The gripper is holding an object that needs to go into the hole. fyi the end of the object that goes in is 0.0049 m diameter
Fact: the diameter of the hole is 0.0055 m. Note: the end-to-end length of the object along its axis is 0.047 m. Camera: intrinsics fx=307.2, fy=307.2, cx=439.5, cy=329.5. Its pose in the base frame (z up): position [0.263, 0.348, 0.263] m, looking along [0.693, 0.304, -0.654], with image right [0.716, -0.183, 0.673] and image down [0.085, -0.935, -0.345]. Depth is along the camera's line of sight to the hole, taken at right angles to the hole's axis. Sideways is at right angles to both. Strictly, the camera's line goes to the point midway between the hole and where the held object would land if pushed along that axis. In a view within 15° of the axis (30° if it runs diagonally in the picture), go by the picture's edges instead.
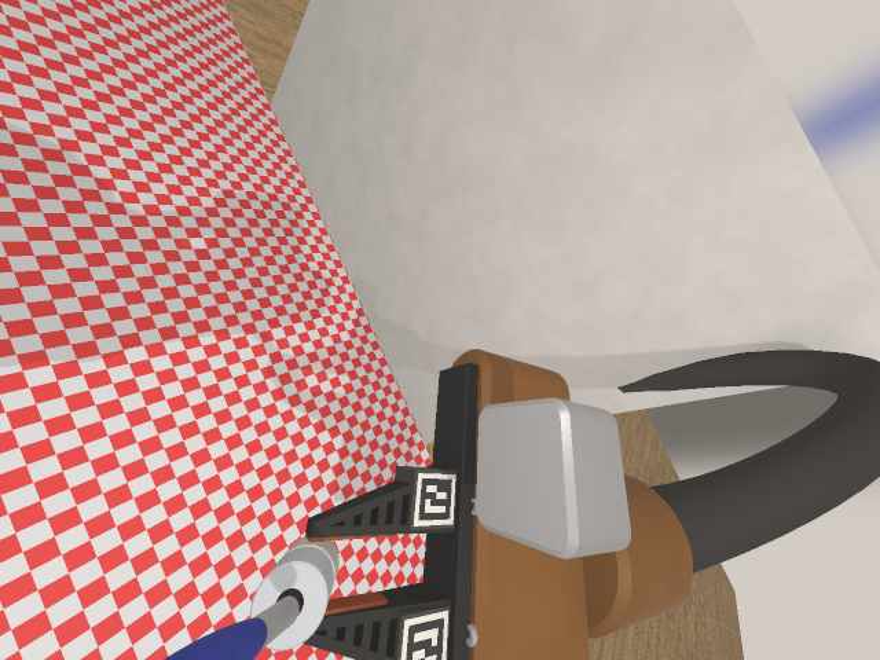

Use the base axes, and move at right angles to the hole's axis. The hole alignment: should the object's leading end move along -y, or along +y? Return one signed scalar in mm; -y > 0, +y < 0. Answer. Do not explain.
1
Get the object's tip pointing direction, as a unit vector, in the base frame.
[0.65, -0.18, -0.73]
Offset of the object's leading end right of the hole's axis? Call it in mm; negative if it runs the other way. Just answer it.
0
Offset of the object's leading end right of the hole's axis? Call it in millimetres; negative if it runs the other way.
0
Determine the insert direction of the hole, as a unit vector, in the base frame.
[0.54, 0.00, -0.84]
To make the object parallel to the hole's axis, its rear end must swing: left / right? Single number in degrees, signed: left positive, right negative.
-13.7
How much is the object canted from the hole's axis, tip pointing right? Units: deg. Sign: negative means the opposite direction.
13.7
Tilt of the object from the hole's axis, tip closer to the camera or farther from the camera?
Farther
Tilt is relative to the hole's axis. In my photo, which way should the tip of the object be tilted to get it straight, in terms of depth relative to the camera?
Toward the camera
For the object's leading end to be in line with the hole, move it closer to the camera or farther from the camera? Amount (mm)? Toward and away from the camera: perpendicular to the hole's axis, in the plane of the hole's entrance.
2 mm farther
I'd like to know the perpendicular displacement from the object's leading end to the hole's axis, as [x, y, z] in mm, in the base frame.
[-1.0, -1.1, -0.6]
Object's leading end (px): (287, 611)
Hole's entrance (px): (289, 604)
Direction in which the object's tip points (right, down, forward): [0.01, 0.48, 0.88]
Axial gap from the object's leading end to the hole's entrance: 6 mm
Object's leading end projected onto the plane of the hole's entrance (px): (294, 597)
